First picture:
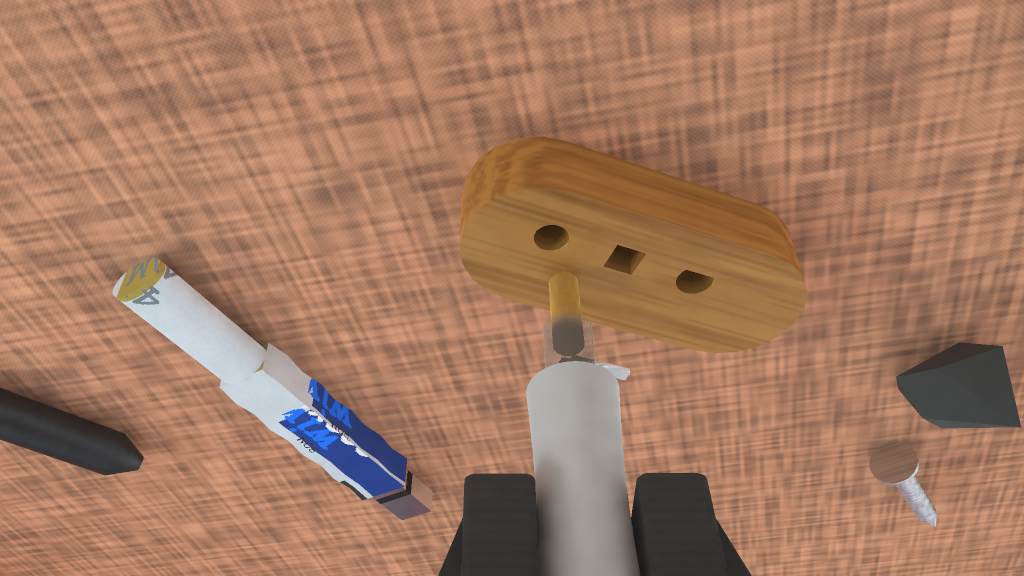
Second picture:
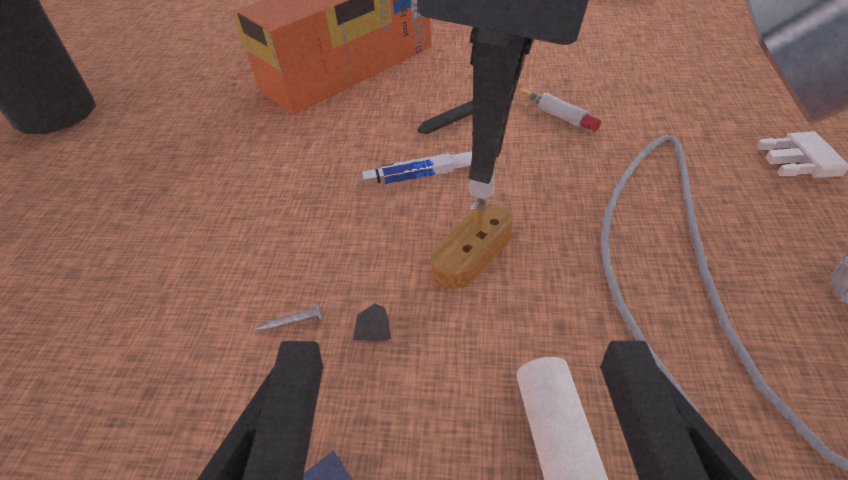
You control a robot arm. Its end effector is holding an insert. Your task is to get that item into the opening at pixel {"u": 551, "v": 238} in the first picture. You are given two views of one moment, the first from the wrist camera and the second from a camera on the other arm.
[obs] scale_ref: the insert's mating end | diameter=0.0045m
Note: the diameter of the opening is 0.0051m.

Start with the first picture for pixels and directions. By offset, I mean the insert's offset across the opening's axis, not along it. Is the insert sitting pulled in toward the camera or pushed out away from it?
Pushed out away from the camera, 7.7 mm.

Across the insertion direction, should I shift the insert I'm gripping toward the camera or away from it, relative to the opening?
I should shift it toward the camera.

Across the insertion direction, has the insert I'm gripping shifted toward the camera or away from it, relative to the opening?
It has shifted away from the camera.

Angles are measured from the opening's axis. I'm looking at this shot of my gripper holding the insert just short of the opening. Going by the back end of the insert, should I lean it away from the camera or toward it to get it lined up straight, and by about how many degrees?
Away from the camera, 1.7°

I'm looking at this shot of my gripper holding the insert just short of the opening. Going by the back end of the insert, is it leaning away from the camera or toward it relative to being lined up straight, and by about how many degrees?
Toward the camera, 1.7°

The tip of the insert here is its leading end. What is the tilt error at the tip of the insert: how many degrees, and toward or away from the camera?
1.7° away from the camera

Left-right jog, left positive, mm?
1.4 mm

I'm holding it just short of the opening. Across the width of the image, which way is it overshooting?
To the right.

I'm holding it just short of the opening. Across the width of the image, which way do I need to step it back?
To the left.
